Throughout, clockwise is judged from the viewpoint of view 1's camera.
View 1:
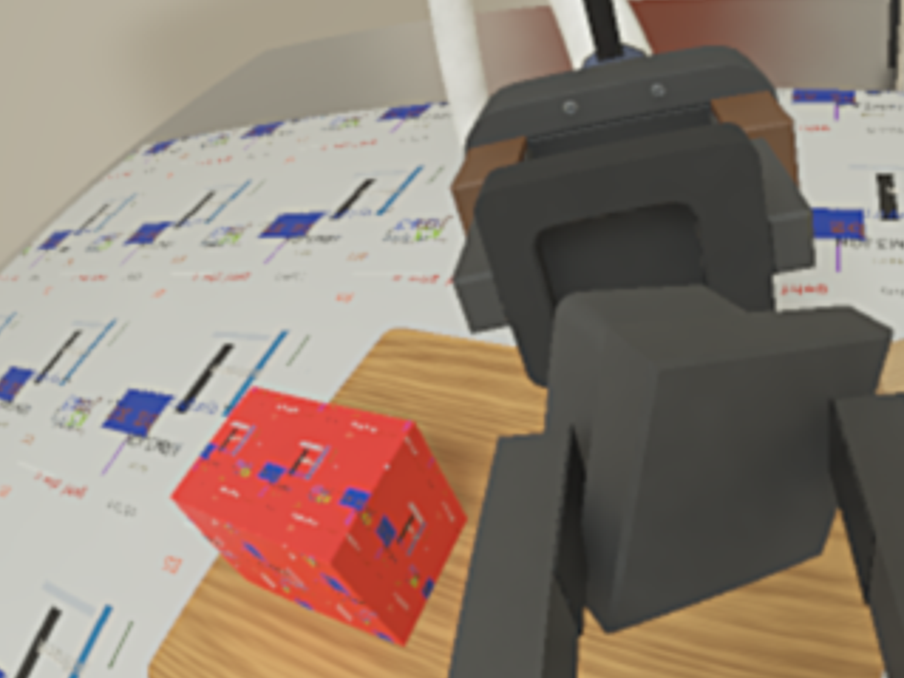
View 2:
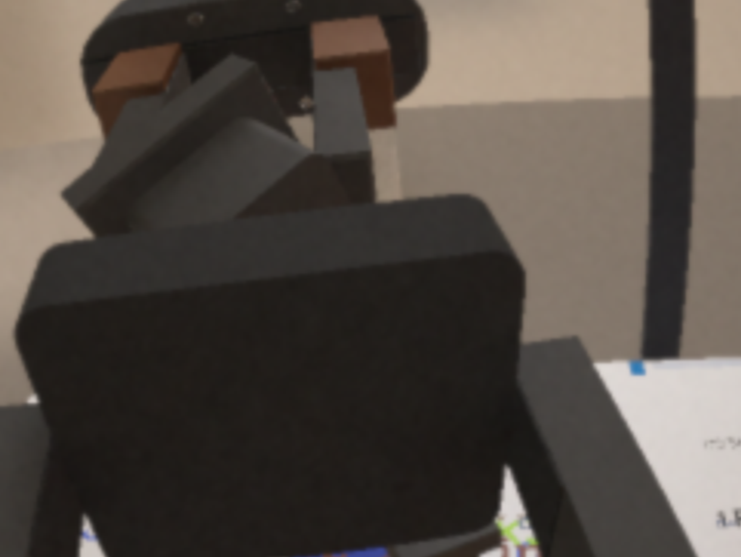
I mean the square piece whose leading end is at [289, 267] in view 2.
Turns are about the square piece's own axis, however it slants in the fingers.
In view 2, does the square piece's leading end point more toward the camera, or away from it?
Toward
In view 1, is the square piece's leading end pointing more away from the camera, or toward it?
Away
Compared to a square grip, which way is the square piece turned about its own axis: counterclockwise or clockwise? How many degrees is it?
Clockwise, 20°
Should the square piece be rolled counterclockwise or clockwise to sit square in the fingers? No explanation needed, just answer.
Counterclockwise
